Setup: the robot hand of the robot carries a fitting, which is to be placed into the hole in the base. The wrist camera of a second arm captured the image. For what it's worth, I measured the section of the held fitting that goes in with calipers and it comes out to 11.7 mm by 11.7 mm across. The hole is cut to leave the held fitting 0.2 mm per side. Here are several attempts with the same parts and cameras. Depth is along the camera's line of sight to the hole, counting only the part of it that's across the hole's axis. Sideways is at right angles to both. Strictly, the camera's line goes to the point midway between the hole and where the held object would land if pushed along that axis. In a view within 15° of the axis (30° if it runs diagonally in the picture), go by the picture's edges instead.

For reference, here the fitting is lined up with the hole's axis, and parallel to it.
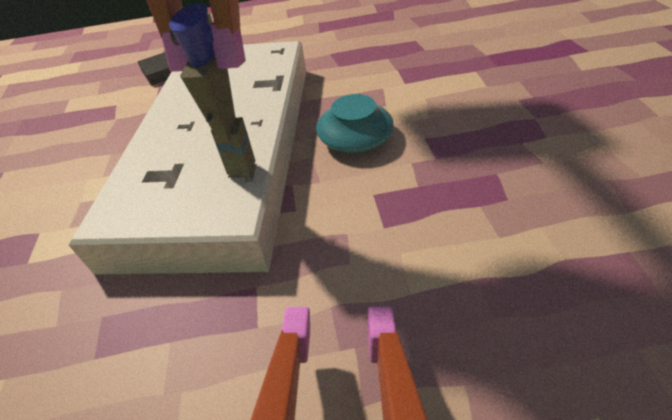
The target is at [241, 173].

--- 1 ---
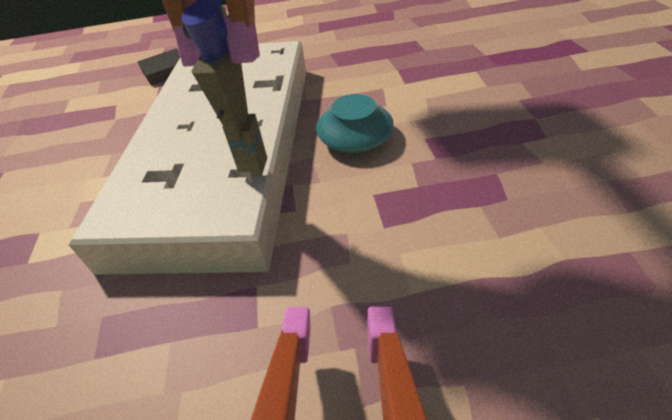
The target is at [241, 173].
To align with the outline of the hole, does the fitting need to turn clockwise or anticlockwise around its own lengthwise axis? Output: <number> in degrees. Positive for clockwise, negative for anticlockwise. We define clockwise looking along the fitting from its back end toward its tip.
-3.2

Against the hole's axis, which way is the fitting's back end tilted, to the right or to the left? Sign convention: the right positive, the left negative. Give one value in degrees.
-0.3
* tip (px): [252, 167]
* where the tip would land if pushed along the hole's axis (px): [254, 175]
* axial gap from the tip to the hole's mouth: 5 mm

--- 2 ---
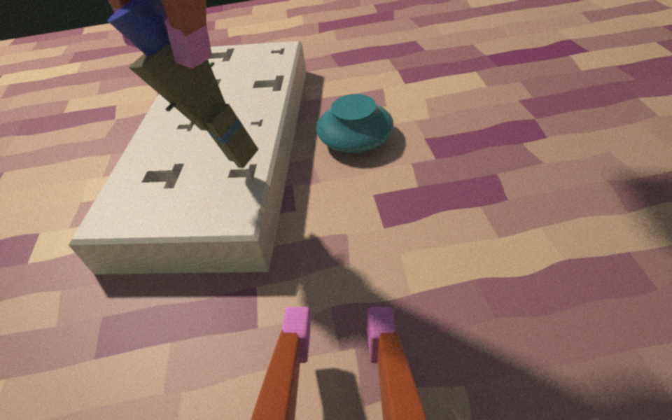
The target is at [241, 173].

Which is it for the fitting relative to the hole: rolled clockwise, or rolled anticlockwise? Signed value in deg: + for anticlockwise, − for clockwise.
-27.5

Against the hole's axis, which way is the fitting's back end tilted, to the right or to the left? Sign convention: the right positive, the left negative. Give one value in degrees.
-14.9
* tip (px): [242, 158]
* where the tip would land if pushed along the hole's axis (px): [248, 176]
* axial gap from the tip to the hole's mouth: 10 mm

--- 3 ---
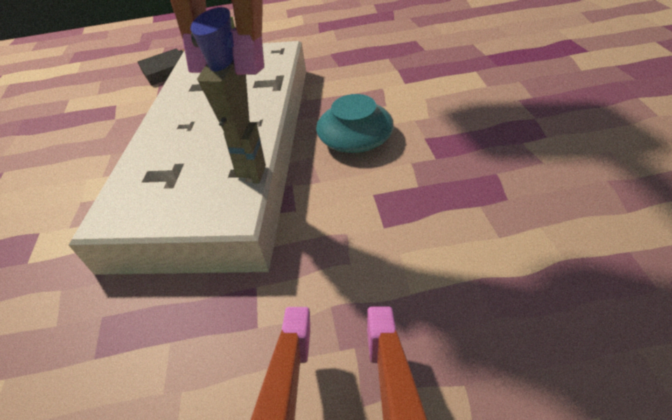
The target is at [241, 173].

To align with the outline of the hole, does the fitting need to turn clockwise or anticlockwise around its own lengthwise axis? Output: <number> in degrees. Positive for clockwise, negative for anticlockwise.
-4.8

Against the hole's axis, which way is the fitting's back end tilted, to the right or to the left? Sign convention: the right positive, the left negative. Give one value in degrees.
2.6
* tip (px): [250, 174]
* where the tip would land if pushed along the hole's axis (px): [250, 175]
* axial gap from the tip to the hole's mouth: 0 mm

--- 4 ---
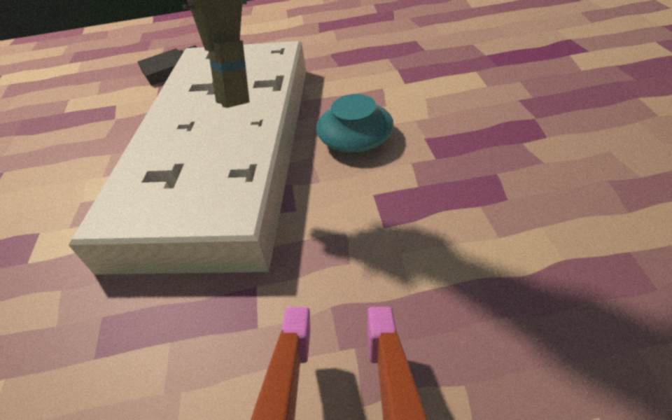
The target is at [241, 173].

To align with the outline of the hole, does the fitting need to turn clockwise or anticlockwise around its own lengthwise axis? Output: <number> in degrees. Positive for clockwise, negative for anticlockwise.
-36.2

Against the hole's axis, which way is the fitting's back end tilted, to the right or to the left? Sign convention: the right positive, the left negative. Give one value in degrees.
10.2
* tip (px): [229, 103]
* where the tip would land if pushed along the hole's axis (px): [247, 159]
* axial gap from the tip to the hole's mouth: 30 mm

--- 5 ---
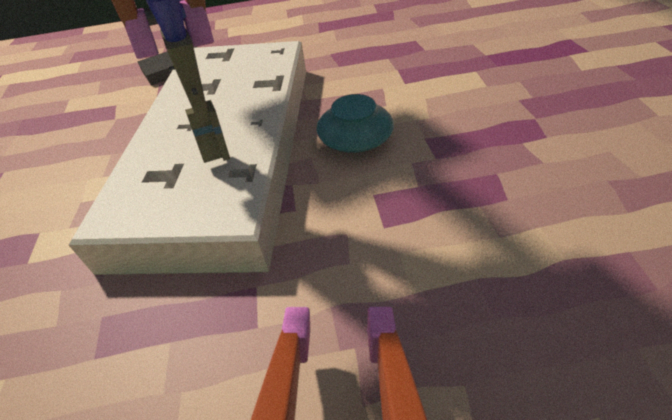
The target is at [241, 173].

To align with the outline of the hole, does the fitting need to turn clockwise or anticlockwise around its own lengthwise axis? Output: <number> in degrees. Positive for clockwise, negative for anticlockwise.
26.1

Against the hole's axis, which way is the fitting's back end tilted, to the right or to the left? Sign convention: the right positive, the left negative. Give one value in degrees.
2.0
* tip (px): [215, 156]
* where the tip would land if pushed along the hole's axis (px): [218, 164]
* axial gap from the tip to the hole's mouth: 5 mm

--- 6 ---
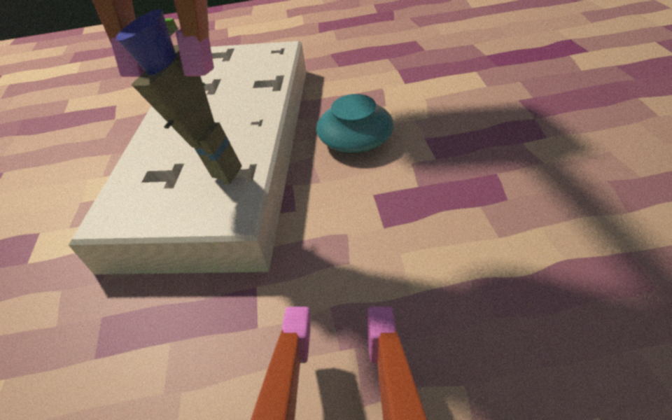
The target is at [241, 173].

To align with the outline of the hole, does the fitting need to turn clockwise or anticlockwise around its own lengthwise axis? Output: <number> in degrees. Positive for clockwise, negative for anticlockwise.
-16.4

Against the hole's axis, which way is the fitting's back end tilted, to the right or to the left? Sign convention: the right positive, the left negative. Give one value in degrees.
-7.5
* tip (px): [225, 174]
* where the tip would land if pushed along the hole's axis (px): [227, 178]
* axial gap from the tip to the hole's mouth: 2 mm
